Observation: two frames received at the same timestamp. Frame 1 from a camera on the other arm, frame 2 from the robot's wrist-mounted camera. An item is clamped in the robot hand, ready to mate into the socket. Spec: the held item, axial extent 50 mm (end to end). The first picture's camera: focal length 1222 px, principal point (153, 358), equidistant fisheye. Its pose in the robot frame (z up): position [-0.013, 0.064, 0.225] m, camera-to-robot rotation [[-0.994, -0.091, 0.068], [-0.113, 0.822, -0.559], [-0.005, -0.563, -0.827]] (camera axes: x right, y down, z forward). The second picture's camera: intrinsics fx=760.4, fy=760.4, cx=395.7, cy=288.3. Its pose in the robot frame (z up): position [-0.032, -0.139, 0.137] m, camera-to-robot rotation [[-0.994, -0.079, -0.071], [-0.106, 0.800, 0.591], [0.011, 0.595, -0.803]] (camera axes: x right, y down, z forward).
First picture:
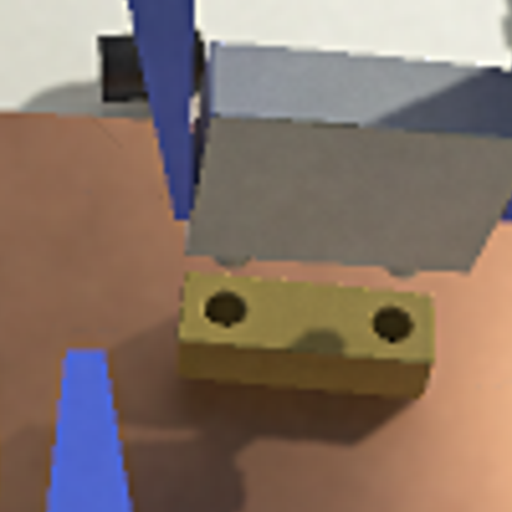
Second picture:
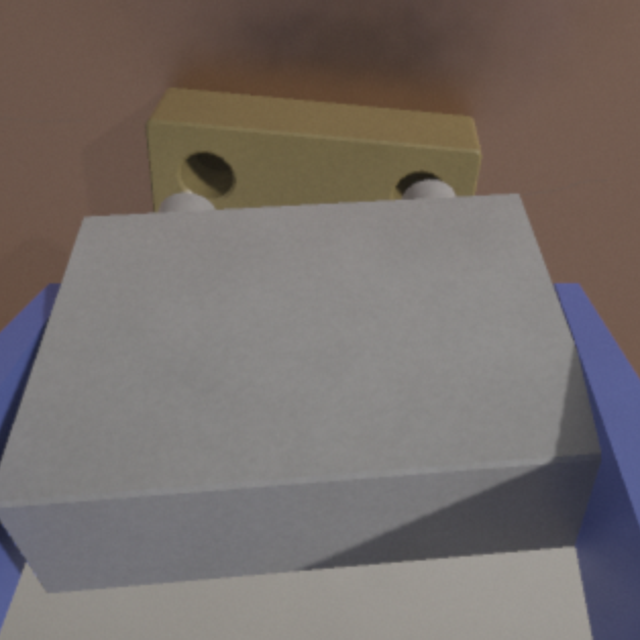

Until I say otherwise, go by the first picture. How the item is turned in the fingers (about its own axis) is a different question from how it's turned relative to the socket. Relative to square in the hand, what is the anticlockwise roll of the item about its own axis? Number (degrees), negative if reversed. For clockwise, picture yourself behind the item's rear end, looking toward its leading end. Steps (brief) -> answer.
Across its leading end, its midline runs from (211, 252) to (419, 265)
Square in the fingers, that would run from (211, 252) to (419, 264)
So it's rolled about 0°
So: 0
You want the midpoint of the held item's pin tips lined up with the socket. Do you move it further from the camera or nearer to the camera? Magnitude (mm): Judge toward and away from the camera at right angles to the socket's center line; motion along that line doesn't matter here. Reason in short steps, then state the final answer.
The first picture: leading end at (317, 258), socket at (308, 316)
The second picture: leading end at (309, 207), socket at (313, 187)
Let g be the gap along the axis, d the offset away from the first picture's camera, and s the offset to the right in the first picture
s ≈ -0.2 mm
In the first picture it looks 11.1 mm out along the axis: 0.6 g + 0.8 d = 11.1
In the second picture it looks 2.8 mm out along the axis: 0.49 g - 0.87 d = 2.8
Solving: g = 13.0 mm, d = 4.1 mm
So: 4.1 mm nearer
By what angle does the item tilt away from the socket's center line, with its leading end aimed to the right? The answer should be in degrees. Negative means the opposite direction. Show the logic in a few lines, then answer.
Leading end at (317, 258)
30 mm back along its center line: (350, 163)
If it were straight, that would be at (334, 149)
The difference has a component of 18.3 px to the right
At about 5.83 px/mm, that's 18.3 / 5.83 = 3.1 mm
Its rear end leans asin(3.1 / 30) = 6° that way, so its leading end points to the left
So: -6
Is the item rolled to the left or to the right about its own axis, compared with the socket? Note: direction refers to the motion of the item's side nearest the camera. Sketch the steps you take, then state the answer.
Across its leading end, its midline runs from (211, 252) to (419, 265)
Matched to the socket, that would run from (211, 242) to (420, 274)
So it's rolled about 6° to the right
So: right
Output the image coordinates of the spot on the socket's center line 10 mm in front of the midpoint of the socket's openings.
(313, 285)
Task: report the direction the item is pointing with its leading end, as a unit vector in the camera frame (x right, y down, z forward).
[-0.08, 0.47, 0.88]
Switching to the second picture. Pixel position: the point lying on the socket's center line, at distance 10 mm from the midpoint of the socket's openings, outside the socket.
(308, 220)
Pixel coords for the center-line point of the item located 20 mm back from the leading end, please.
(311, 306)
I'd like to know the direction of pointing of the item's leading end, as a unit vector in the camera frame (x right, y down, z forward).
[-0.10, -0.67, 0.73]
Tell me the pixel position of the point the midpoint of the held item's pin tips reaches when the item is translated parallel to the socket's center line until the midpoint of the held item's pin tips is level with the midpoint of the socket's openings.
(316, 163)
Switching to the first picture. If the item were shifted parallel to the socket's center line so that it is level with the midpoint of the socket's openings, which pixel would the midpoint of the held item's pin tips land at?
(310, 299)
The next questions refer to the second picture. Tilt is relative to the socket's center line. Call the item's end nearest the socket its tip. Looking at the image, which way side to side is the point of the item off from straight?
Left
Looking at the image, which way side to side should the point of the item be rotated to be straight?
Right
